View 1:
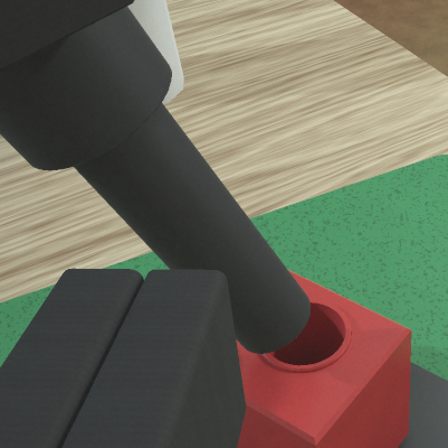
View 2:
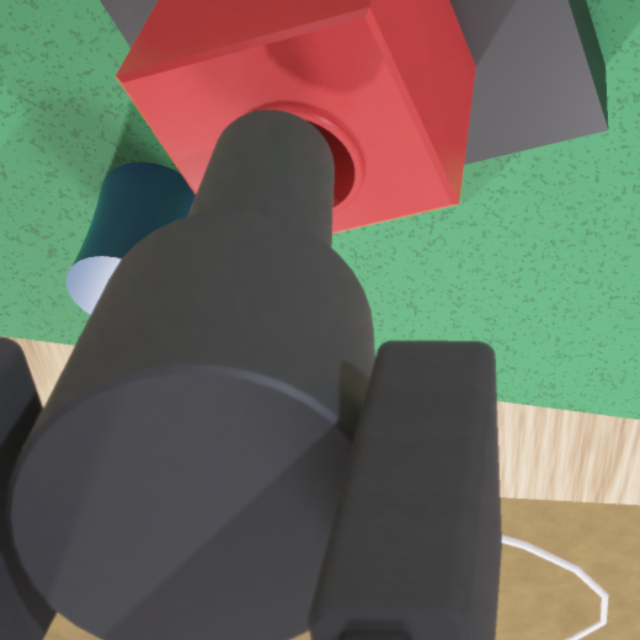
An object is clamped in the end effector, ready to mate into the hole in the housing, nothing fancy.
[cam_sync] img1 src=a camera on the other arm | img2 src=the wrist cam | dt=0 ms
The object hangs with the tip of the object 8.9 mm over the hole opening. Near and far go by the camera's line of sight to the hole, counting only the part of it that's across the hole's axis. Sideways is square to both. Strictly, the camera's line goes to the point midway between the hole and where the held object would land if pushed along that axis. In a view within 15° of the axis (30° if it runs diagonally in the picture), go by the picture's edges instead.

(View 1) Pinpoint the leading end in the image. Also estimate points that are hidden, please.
[278, 324]
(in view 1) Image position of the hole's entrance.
[304, 332]
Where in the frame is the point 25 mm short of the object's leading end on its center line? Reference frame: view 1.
[222, 258]
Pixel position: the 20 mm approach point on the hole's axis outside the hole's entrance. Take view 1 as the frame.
[297, 276]
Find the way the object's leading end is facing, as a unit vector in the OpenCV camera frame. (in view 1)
[0.35, 0.62, 0.71]
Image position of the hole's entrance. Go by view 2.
[295, 167]
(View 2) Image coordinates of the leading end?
[274, 164]
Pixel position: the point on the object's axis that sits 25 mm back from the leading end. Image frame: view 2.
[264, 214]
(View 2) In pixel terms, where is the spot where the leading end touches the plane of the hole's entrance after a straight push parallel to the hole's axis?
[285, 133]
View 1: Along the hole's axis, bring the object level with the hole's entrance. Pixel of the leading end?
[282, 347]
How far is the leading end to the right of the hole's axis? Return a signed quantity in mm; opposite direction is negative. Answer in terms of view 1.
-6.0
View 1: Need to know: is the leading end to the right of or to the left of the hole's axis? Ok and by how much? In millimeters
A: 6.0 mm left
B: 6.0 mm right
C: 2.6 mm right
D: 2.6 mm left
A
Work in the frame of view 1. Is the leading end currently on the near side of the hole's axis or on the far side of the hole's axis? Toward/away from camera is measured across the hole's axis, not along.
Near side
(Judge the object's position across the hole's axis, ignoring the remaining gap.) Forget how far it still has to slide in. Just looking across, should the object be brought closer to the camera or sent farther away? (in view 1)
farther away
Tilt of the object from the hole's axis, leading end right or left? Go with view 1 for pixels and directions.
Right
